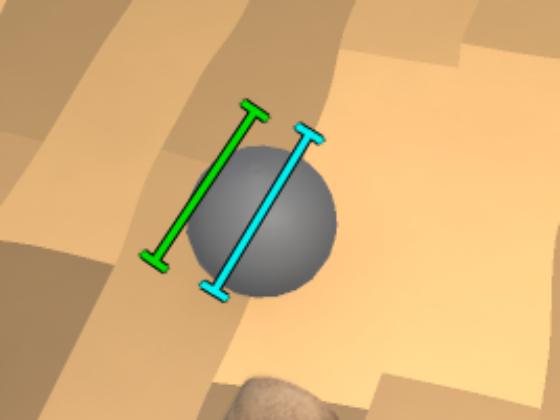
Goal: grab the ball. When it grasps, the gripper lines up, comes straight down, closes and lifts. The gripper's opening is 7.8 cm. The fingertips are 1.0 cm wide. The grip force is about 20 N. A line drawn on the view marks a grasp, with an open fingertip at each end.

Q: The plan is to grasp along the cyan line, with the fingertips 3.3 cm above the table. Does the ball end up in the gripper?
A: Yes
